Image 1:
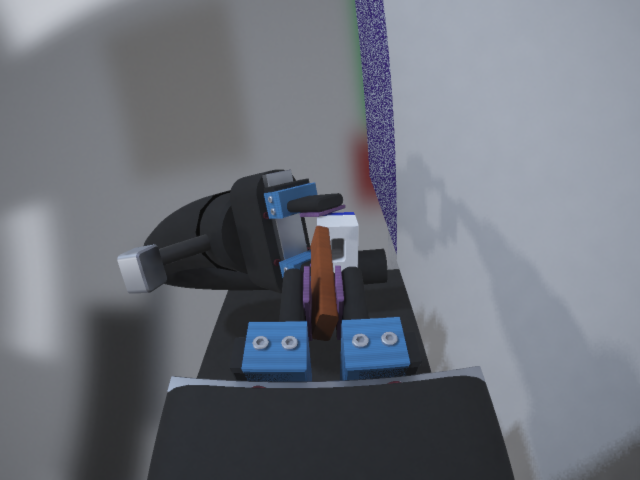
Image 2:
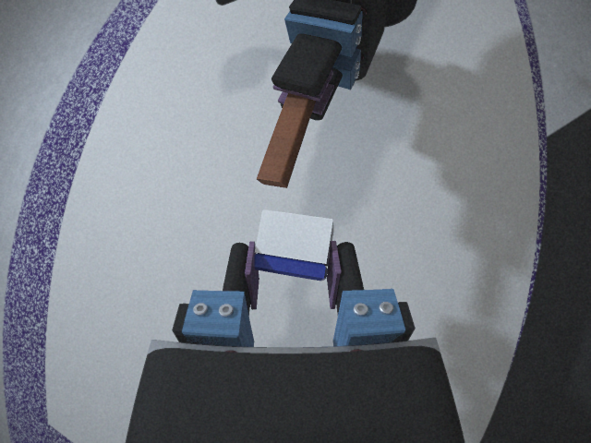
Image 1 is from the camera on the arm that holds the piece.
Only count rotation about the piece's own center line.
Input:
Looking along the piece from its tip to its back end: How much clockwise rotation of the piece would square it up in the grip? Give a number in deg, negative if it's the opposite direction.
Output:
16

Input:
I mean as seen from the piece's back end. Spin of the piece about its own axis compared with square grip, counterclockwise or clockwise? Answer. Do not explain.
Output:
Clockwise
